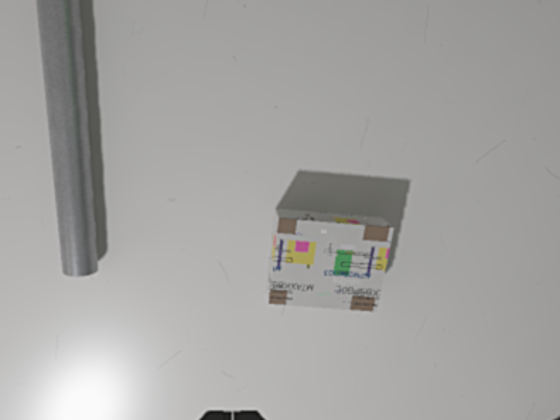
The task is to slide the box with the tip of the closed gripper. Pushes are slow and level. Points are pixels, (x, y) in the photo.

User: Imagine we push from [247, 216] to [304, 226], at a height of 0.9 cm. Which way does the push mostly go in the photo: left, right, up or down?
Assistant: right

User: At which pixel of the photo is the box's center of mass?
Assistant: [325, 260]

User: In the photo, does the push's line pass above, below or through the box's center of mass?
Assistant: Above it

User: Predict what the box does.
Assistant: It slides, and turns clockwise by about 20° (seen from above).
